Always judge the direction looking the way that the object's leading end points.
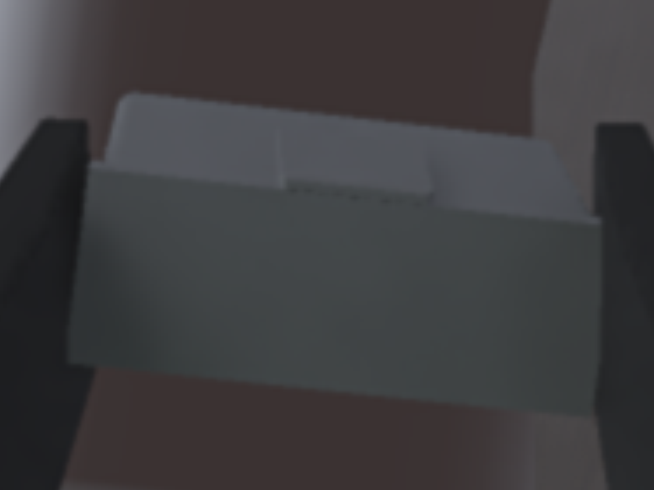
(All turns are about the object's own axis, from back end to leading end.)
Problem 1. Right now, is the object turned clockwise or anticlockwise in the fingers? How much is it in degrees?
Clockwise, 7 deg
